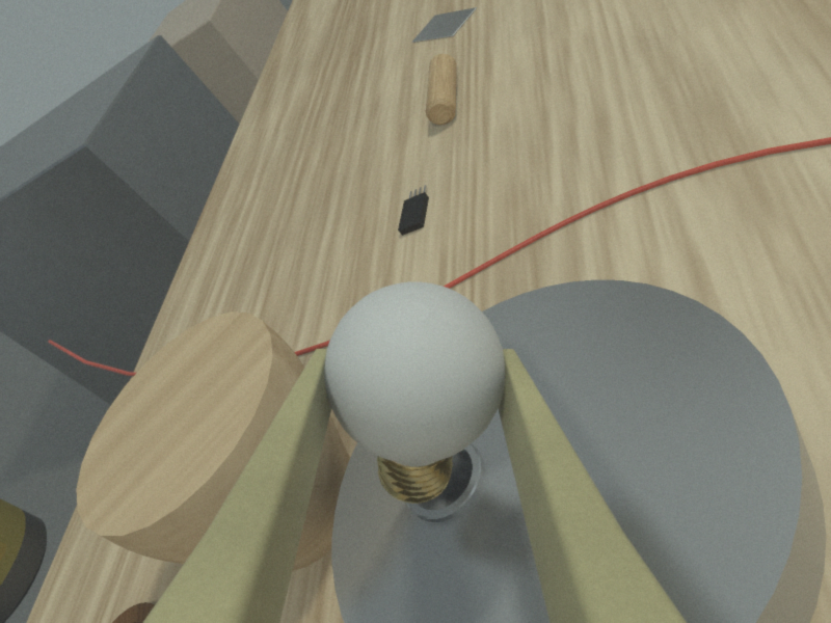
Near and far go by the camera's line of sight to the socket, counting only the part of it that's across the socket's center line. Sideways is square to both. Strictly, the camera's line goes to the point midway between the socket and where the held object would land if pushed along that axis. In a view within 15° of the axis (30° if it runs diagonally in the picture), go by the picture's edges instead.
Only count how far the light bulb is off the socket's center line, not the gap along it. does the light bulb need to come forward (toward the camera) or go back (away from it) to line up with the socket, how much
back, 3.9 mm
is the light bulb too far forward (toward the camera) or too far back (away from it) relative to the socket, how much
too far forward, 3.9 mm
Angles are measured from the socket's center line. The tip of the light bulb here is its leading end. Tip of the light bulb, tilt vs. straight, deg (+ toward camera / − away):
-23°
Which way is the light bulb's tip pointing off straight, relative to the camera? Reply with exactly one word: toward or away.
away
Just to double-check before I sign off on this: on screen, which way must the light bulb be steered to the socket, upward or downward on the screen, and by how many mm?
Upward, 3.3 mm
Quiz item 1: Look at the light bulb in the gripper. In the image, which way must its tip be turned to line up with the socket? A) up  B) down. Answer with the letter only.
A
